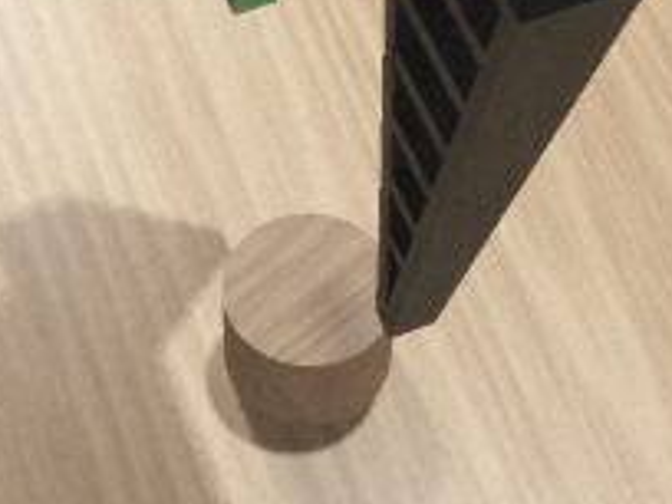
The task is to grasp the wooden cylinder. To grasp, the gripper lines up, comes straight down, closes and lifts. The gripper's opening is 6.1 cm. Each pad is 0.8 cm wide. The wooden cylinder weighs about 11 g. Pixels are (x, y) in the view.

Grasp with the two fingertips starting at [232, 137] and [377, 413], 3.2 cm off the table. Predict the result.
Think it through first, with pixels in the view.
Way in: clear.
Between the pads: nothing. They close 0.8 cm short of it.
Answer: The fingers miss it, and close on air.
